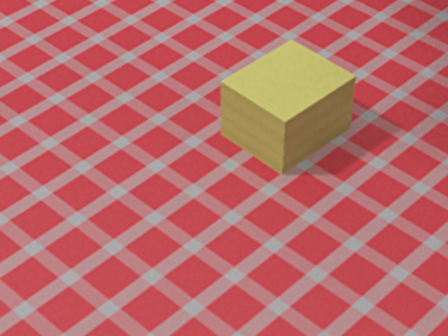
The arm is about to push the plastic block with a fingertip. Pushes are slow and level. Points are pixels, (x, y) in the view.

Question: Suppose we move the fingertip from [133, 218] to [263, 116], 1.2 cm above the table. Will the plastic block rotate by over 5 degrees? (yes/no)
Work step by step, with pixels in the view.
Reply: In the view, it goes mostly right.
The center of mass is at [287, 105]. Projected to the push's height, it's at [287, 96].
The push's line passes through the center of mass.
Pushing right, through the center of mass, slides it with almost no turn.
Answer: no
